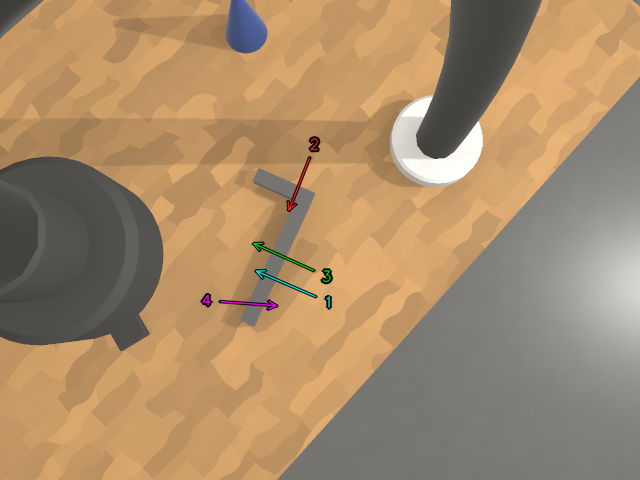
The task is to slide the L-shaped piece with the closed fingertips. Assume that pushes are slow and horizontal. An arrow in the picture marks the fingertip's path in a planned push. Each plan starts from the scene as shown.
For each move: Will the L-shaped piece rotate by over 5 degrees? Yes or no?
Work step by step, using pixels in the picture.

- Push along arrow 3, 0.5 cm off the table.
Center of mass: (278, 238)
Path: (313, 270) to (254, 243)
Looking along the push, its line passes 1.4 cm left of the center of mass.
Pushing on the left turns it clockwise.
Answer: Yes

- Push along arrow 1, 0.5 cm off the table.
Center of mass: (278, 238)
Path: (315, 296) to (256, 271)
Looking along the push, its line passes 3.8 cm left of the center of mass.
Pushing on the left turns it clockwise.
Answer: Yes
